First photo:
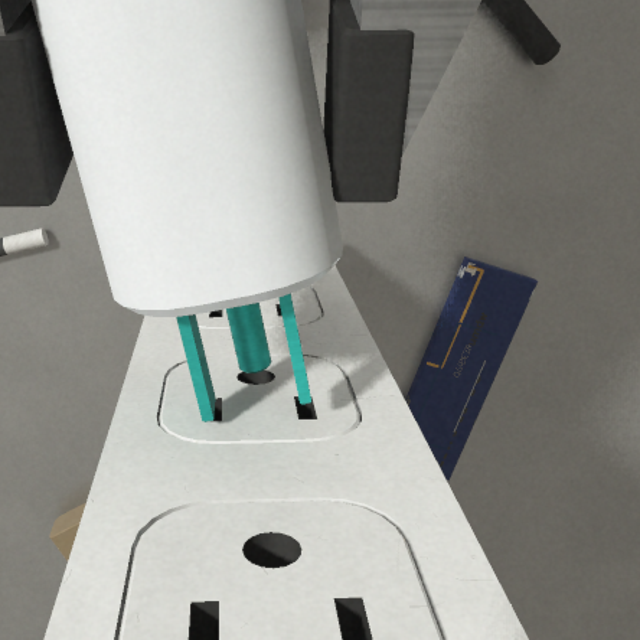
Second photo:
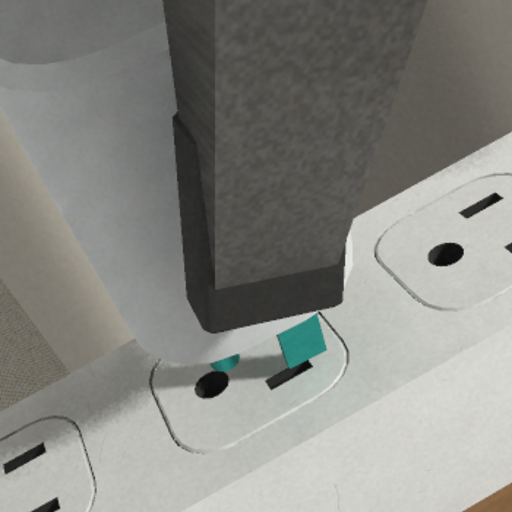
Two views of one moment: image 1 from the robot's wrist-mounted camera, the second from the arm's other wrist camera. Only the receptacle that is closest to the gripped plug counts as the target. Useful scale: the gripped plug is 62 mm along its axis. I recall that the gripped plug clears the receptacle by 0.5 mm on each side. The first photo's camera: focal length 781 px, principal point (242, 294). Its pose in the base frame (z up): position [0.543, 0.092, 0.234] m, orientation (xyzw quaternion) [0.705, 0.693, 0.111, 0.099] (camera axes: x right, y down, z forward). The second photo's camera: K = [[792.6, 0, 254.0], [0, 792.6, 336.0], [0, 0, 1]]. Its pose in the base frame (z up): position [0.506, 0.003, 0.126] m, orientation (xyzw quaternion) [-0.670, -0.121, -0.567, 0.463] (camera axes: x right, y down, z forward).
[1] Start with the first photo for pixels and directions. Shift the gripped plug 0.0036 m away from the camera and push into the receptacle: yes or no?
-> No. Tilt the gripped plug's back end 11 degrees right and 2 degrees away from the camera, pivoting on its tip. Then make that move, and slide it straight in.
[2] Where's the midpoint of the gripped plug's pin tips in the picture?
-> (256, 385)
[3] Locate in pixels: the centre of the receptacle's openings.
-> (257, 393)
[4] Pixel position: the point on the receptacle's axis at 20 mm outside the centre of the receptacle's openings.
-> (256, 257)
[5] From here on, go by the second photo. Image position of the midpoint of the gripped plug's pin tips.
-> (259, 344)
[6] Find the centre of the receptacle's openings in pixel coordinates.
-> (244, 366)
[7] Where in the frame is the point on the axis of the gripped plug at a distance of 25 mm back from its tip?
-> (217, 232)
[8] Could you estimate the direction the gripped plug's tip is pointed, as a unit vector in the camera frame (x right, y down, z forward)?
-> [0.22, 0.59, 0.78]
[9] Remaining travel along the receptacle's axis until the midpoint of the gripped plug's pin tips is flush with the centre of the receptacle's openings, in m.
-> 0.0028 m
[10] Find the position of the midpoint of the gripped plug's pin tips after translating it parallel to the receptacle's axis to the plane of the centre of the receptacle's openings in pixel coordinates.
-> (265, 356)
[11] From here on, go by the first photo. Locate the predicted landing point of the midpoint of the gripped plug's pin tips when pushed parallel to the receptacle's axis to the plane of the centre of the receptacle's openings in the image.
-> (256, 403)
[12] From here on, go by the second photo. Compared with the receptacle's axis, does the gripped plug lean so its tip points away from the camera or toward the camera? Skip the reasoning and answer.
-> Away
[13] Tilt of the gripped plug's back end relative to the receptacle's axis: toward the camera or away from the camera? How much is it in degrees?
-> 11 degrees toward
